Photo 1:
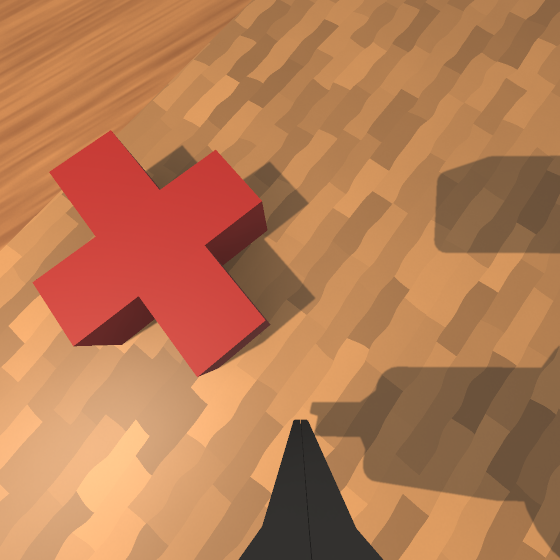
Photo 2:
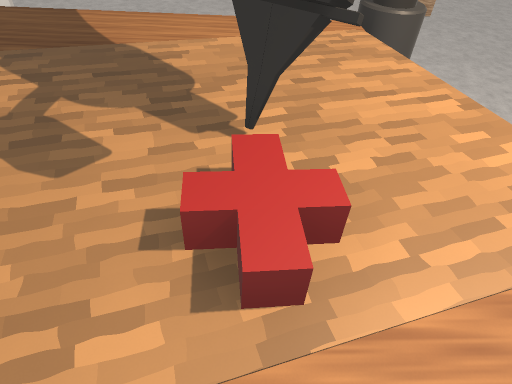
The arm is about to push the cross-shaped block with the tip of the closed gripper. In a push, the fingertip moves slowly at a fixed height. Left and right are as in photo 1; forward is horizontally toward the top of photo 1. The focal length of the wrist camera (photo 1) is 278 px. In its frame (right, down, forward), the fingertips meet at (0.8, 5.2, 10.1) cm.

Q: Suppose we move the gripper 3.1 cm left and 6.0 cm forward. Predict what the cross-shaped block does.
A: It slides, and turns counterclockwise by about 15° (seen from above).

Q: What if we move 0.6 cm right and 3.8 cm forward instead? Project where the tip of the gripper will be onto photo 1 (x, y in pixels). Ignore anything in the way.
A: (313, 318)

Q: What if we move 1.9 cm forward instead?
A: (299, 368)
